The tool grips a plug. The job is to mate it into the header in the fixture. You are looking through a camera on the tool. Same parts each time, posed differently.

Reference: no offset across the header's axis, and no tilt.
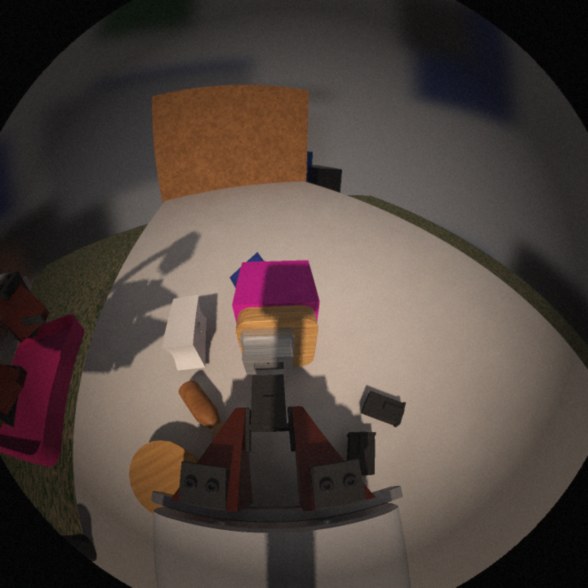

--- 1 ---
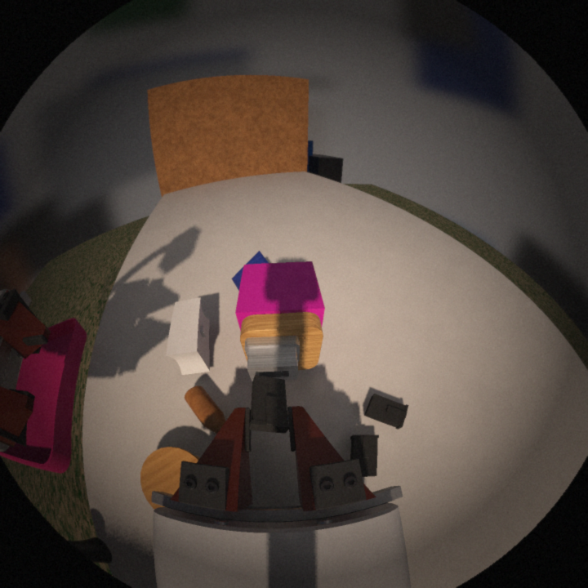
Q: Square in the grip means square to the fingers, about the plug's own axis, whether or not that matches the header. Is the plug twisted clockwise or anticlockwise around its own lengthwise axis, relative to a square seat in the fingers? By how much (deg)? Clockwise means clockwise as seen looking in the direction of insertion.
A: 19 deg clockwise
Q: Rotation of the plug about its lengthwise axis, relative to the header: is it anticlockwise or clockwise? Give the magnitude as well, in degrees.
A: 20 deg clockwise
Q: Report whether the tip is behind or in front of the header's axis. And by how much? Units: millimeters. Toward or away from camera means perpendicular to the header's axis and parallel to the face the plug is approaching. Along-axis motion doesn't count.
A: 1 mm in front
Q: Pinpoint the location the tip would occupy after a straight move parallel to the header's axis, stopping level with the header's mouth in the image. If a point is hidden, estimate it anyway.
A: [268, 374]
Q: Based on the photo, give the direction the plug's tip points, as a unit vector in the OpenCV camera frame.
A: [-0.09, -0.49, 0.87]

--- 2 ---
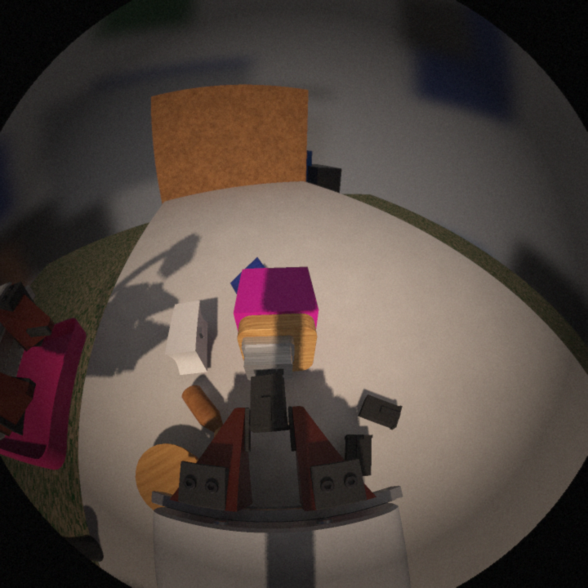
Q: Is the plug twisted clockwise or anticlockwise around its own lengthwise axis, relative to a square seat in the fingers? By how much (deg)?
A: 12 deg anticlockwise
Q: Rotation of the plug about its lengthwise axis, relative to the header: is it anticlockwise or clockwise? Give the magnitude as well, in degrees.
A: 12 deg anticlockwise
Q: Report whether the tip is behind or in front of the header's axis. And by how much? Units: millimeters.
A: 7 mm in front
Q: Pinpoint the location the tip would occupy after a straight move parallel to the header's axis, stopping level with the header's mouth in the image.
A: [267, 366]
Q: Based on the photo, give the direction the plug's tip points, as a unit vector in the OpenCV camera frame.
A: [-0.09, -0.65, 0.76]

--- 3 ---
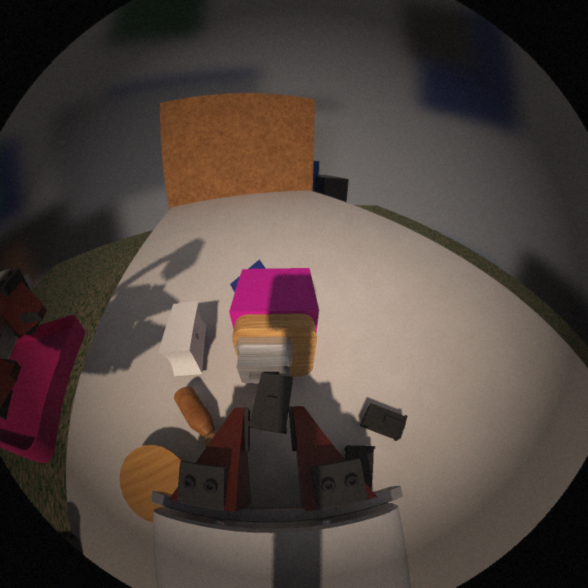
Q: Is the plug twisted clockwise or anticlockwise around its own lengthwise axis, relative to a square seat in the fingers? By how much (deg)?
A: 1 deg anticlockwise
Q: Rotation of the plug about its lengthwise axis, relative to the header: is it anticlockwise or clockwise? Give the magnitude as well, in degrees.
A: 0 deg
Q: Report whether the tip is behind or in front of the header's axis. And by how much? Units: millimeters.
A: 1 mm in front
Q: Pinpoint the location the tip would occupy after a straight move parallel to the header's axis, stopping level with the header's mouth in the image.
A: [277, 374]
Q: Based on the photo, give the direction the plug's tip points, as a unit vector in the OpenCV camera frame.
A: [0.13, -0.66, 0.74]
